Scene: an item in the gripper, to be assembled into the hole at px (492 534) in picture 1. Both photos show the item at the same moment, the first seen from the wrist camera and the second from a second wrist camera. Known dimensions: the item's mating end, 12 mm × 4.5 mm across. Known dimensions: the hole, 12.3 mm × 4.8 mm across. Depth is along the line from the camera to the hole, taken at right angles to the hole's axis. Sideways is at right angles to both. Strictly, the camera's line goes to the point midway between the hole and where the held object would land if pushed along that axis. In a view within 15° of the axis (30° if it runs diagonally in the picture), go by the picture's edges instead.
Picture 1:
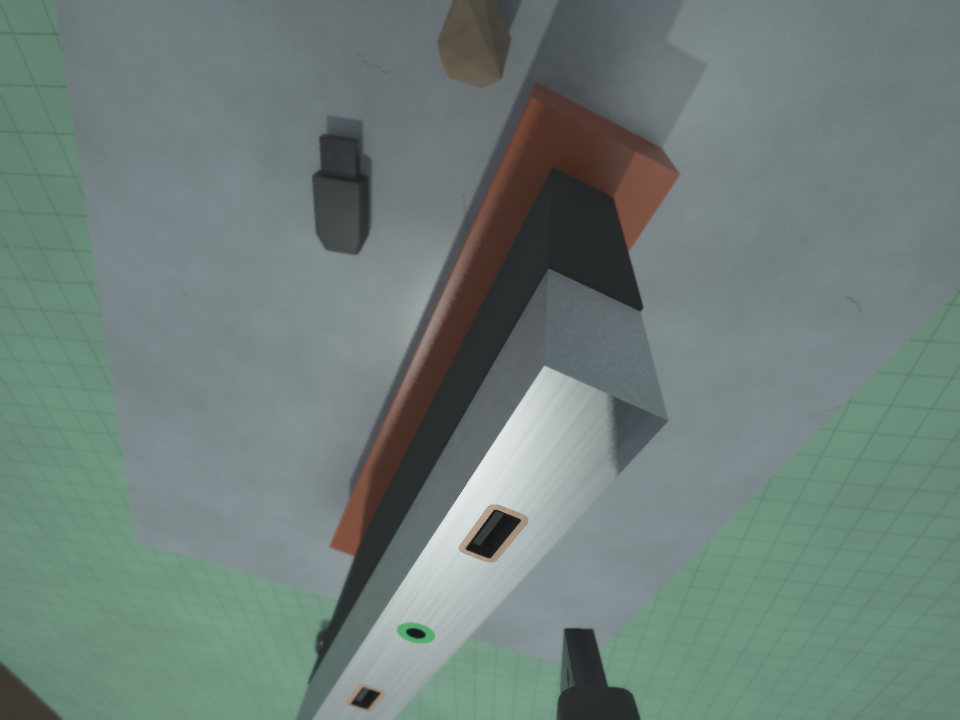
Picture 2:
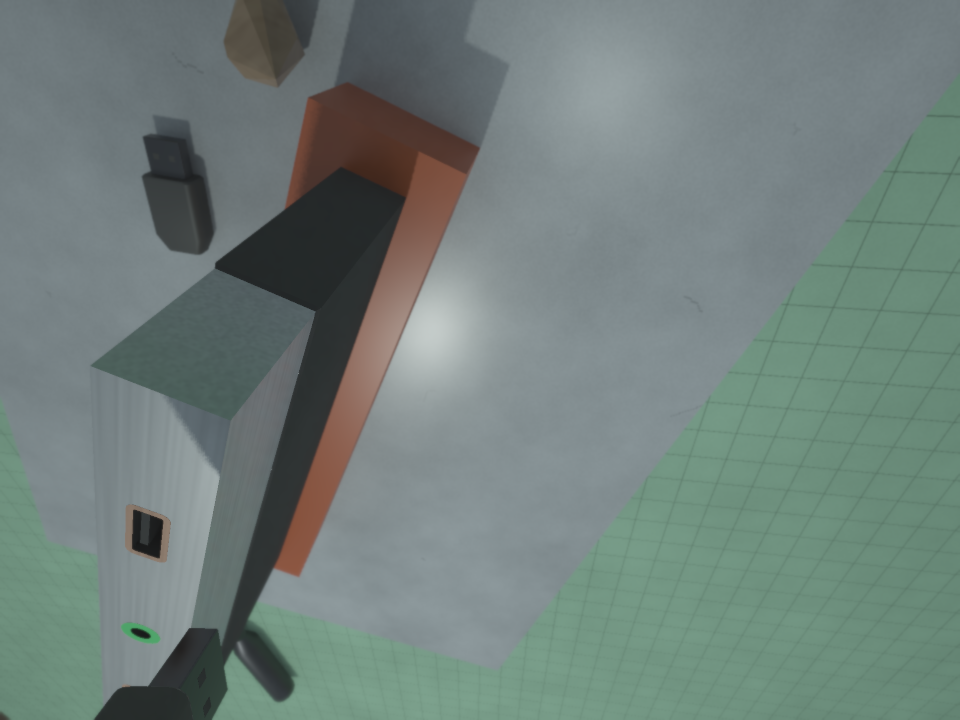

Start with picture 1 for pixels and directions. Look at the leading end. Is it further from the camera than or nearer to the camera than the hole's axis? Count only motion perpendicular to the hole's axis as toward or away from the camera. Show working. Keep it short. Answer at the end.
Picture 1: leading end at (576, 658), hole at (492, 534)
Picture 2: leading end at (209, 658), hole at (147, 534)
Let g be the gap along the axis, d the offset away from picture 1's camera, and s the offset to the right in picture 1
s ≈ 14.0 mm
In picture 1 it looks 16.0 mm out along the axis: 0.81 g + 0.59 d - 0.06 s = 16.0
In picture 2 it looks 18.3 mm across the axis (right is positive): 0.67 d + 0.74 s = 18.3
Solving: g = 12.2 mm, d = 11.9 mm
So: Further
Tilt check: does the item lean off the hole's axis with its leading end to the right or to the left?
Left
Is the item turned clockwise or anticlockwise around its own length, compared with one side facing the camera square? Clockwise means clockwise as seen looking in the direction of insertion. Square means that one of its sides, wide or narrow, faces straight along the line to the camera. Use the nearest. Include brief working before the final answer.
Across its leading end, its midline runs from (561, 658) to (590, 659)
Square to the camera, that would run from (561, 661) to (590, 656)
So it's rolled about 13° clockwise
So: Clockwise
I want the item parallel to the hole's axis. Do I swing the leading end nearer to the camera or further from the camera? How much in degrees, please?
19° nearer
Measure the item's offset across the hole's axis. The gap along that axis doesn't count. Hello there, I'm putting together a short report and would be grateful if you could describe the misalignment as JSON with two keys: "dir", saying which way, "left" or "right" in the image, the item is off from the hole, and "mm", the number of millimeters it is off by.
{"dir": "right", "mm": 14.0}
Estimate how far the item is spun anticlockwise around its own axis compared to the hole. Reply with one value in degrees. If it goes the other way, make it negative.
24
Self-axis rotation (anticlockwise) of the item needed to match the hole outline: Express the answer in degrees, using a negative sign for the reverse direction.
-24
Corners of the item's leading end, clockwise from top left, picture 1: (563, 626), (593, 627), (588, 689), (559, 689)
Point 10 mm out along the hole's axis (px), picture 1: (485, 592)
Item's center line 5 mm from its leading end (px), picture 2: (191, 687)
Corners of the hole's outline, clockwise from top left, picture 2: (133, 508), (163, 519), (160, 559), (131, 549)
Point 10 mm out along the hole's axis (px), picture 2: (103, 592)
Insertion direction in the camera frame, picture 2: [0.13, -0.57, 0.81]
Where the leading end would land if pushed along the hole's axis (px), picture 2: (248, 584)
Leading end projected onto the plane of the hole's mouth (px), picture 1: (574, 584)
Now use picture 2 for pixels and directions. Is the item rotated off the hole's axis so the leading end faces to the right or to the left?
Right
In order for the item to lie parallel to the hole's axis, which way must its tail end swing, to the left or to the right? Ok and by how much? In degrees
5° right
